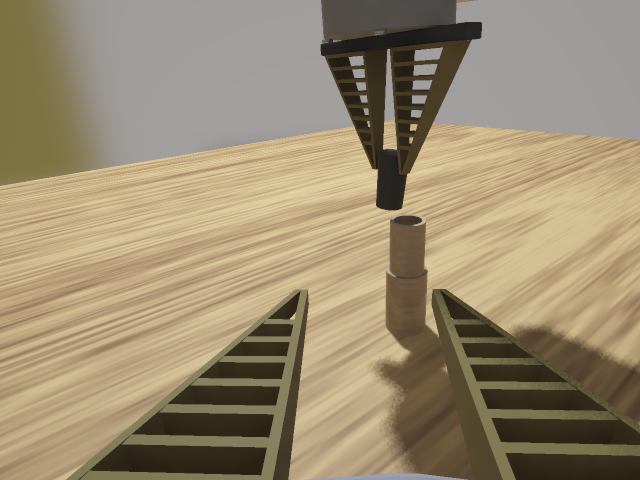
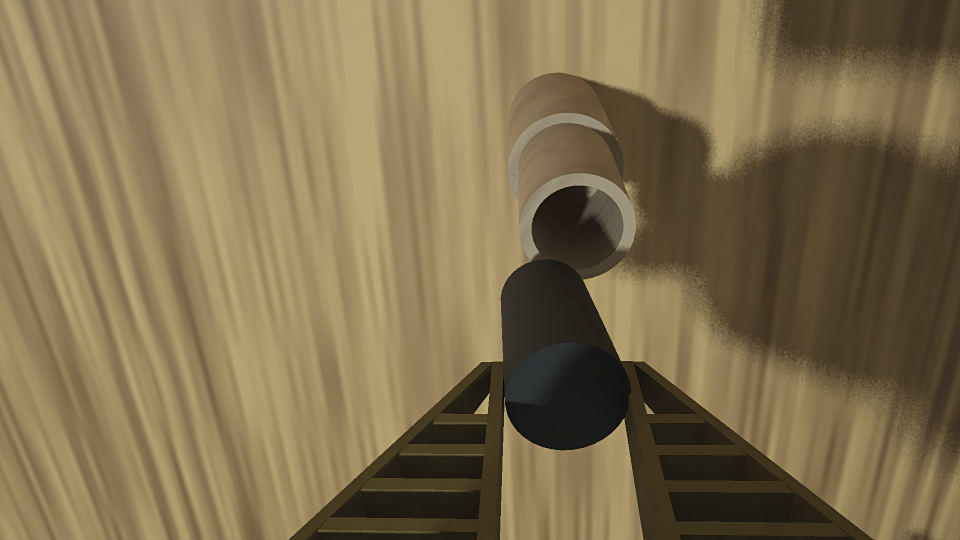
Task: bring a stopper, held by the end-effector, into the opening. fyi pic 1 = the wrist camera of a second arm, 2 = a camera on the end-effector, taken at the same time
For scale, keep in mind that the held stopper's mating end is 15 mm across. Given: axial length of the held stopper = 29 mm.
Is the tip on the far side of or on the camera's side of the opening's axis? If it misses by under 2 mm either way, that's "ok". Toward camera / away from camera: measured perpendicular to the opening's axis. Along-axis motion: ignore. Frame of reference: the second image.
Far side
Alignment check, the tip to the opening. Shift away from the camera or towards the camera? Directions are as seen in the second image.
Towards
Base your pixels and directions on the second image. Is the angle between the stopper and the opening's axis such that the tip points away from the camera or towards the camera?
Away
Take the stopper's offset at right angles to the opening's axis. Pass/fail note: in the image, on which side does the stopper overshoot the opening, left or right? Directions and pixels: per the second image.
Left
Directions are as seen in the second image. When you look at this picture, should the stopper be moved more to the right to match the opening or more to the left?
right
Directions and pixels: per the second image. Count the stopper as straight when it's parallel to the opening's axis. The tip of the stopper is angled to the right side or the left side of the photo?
It is angled to the left side.
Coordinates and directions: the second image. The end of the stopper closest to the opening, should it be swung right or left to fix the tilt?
It should be swung right.
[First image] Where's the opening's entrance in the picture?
[407, 220]
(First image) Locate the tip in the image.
[389, 206]
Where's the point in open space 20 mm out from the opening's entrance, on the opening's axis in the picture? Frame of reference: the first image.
[408, 184]
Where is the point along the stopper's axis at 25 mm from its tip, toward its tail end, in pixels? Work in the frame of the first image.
[393, 159]
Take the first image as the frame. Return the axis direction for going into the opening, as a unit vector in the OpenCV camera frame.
[0.05, 0.93, 0.37]
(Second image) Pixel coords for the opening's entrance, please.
[577, 228]
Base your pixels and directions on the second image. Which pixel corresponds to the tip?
[543, 299]
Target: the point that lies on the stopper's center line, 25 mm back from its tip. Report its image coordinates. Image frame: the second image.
[564, 381]
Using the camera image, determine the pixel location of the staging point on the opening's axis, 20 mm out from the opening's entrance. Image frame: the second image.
[588, 284]
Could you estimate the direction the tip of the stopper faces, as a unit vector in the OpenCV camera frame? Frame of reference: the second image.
[-0.03, -0.39, 0.92]
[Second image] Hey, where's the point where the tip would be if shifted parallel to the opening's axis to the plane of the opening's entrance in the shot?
[541, 274]
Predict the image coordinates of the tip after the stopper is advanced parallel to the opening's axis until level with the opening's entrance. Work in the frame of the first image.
[388, 221]
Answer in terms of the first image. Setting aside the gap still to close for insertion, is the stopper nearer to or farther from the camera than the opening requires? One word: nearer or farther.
nearer
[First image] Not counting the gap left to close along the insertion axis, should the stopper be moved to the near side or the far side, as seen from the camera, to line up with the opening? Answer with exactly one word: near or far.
far
